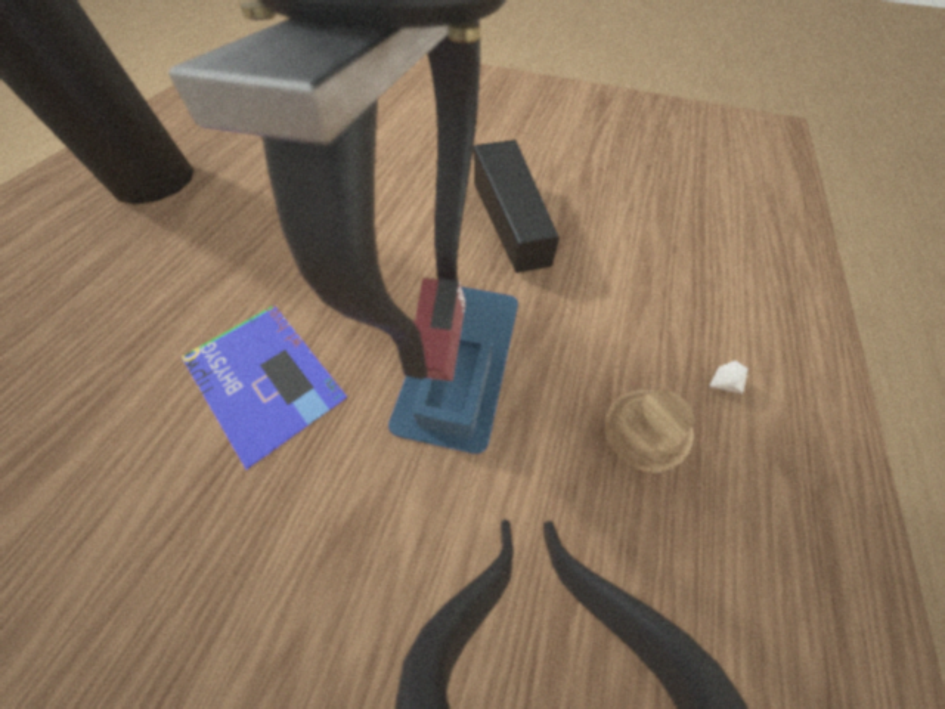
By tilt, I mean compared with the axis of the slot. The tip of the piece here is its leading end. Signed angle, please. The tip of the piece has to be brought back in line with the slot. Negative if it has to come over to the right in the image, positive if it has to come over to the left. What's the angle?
6.4°
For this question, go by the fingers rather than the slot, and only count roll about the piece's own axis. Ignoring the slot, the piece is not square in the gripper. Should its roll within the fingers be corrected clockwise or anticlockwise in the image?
Clockwise
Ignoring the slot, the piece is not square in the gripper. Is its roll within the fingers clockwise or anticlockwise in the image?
Anticlockwise
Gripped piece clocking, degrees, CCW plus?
+4.2°
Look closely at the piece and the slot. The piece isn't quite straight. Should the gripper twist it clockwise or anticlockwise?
clockwise
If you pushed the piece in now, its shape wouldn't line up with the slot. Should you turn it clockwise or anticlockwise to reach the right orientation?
Turn it clockwise.
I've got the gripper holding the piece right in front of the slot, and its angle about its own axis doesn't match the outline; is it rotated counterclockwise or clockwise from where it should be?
It's rotated 4.1° counterclockwise from where it should be.
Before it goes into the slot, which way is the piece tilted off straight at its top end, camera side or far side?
Camera side
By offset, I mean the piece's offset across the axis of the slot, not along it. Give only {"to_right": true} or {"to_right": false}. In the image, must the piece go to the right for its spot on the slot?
{"to_right": true}
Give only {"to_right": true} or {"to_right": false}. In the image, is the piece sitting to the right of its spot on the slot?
{"to_right": false}
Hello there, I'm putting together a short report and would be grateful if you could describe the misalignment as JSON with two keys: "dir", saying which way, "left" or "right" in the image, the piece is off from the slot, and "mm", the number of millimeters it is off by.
{"dir": "left", "mm": 3.1}
